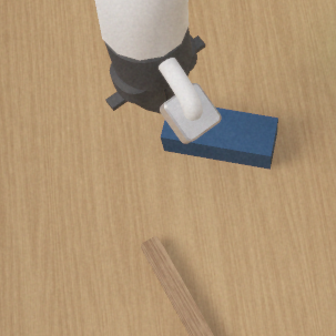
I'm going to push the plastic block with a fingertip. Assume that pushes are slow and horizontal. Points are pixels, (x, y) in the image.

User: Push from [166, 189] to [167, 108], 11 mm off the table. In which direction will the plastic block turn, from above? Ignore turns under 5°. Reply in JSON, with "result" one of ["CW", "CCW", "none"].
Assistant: {"result": "CW"}
